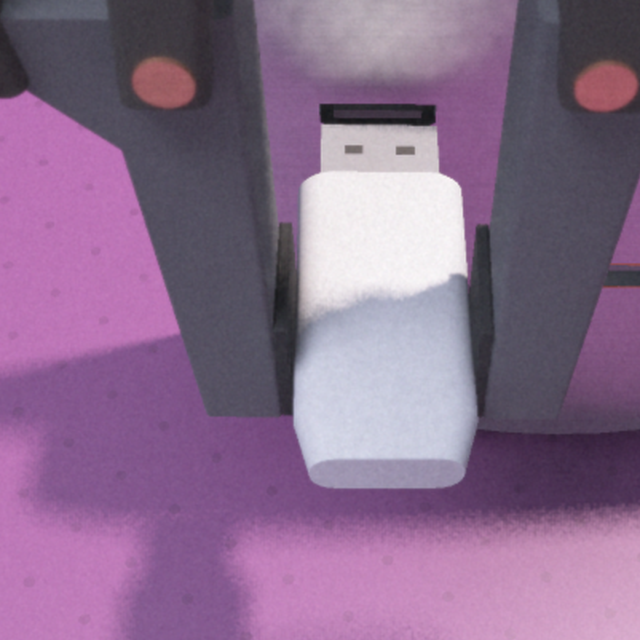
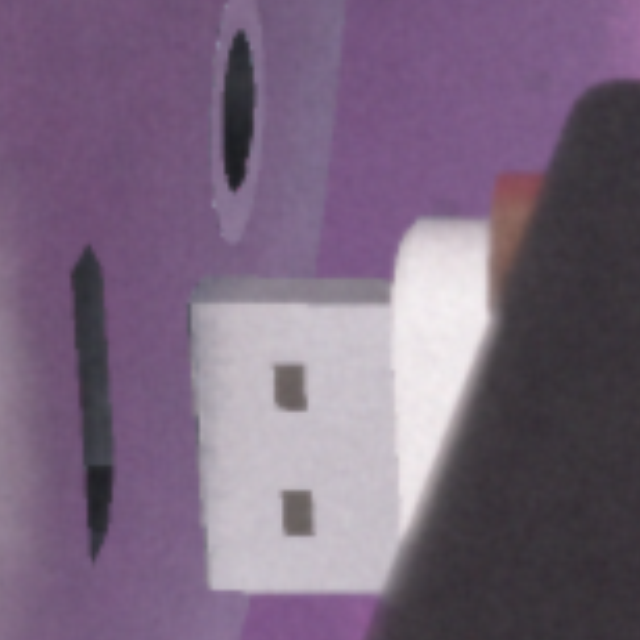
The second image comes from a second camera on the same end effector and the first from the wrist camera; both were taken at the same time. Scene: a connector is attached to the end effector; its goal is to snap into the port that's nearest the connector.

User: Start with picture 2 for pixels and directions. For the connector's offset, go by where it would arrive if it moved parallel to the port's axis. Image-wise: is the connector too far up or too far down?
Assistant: Too far down

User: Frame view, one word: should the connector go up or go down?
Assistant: up

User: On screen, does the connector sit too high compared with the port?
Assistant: No

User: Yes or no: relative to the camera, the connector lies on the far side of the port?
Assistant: No

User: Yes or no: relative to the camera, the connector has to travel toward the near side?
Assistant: No

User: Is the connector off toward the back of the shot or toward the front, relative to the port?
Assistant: Toward the front
